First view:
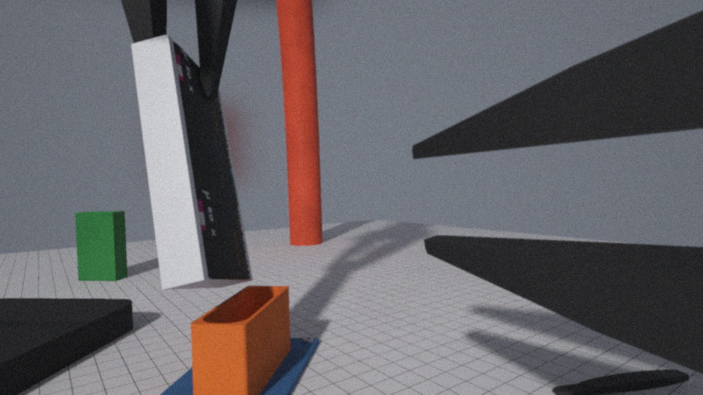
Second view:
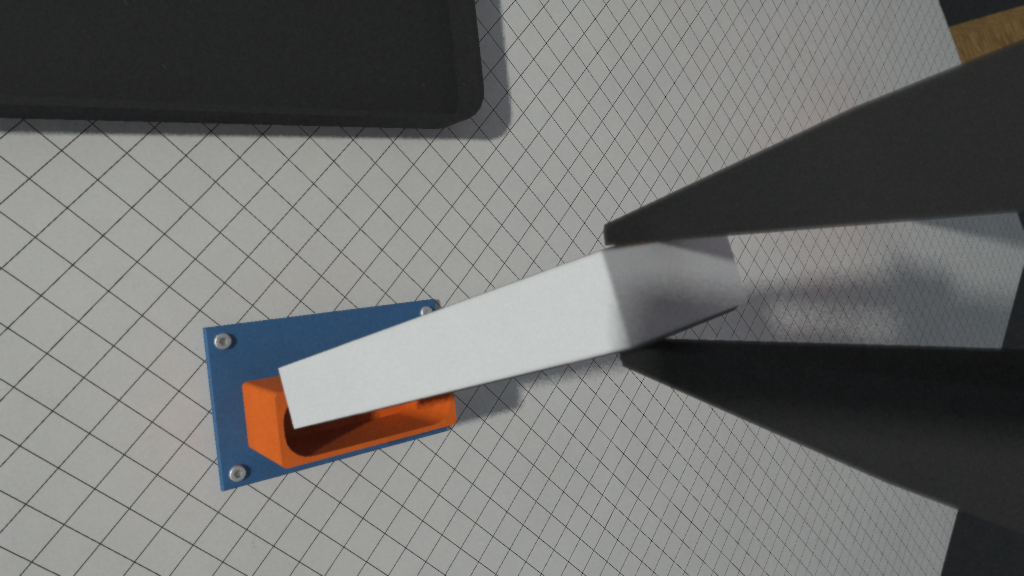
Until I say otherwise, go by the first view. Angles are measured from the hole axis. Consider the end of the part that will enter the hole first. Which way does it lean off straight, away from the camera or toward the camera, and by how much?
Toward the camera, 17°
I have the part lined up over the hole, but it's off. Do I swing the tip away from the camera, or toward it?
Away from the camera.
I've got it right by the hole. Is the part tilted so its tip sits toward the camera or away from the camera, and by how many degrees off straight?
Tip toward the camera, 17°
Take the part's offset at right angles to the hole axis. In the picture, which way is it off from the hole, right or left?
left
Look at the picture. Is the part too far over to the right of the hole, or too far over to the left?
left
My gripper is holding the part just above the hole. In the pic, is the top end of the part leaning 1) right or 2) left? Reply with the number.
2
